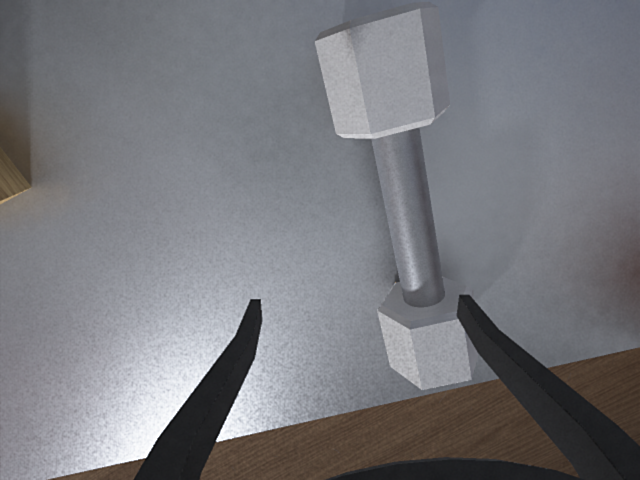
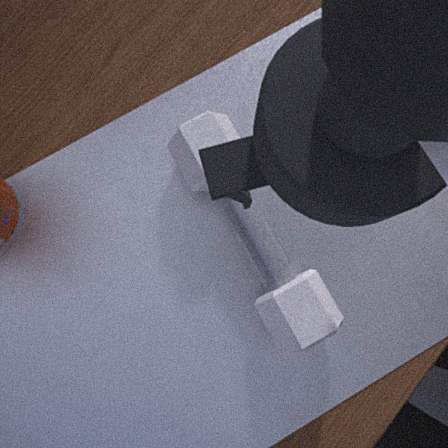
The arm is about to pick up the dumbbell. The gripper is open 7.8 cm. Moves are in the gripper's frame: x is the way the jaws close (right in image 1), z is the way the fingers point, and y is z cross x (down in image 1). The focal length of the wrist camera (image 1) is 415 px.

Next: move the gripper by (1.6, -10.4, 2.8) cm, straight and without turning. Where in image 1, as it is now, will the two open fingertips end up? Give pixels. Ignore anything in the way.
(295, 21) and (510, 18)

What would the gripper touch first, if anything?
Nothing

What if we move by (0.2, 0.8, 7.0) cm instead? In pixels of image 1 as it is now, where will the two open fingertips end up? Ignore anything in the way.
(280, 254) and (419, 251)
